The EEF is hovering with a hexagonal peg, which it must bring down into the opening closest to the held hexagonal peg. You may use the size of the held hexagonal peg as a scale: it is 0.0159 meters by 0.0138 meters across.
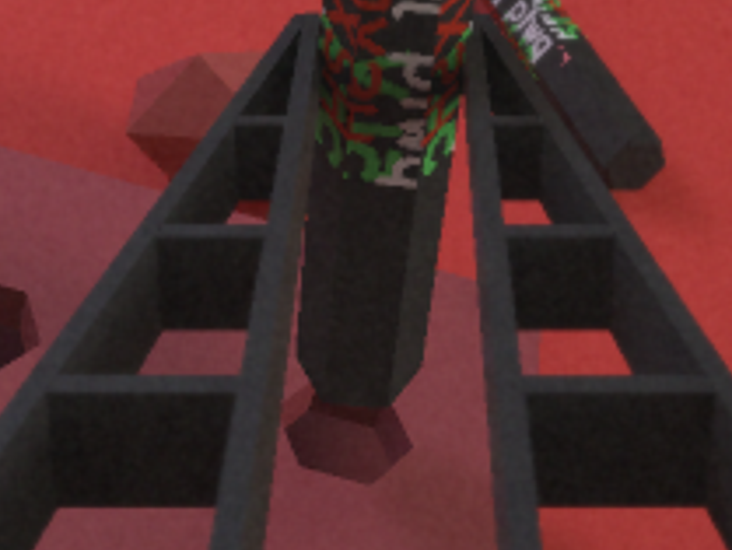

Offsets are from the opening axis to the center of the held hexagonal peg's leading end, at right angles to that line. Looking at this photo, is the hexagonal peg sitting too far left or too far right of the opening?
It's sitting too far left.
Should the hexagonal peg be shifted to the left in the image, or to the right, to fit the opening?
It should be shifted to the right.
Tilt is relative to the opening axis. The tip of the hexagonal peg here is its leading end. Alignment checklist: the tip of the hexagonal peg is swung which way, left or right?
right
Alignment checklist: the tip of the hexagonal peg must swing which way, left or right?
left
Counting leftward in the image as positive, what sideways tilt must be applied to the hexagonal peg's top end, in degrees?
-8°
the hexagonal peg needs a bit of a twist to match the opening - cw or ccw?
cw
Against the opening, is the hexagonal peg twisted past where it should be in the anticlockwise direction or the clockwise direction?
anticlockwise
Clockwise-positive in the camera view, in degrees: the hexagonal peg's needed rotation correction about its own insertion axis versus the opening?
5°
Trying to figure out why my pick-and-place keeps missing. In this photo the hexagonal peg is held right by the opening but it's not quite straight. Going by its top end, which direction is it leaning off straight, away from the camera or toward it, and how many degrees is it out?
Toward the camera, 6°
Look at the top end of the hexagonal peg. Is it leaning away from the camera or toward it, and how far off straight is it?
Toward the camera, 6 degrees
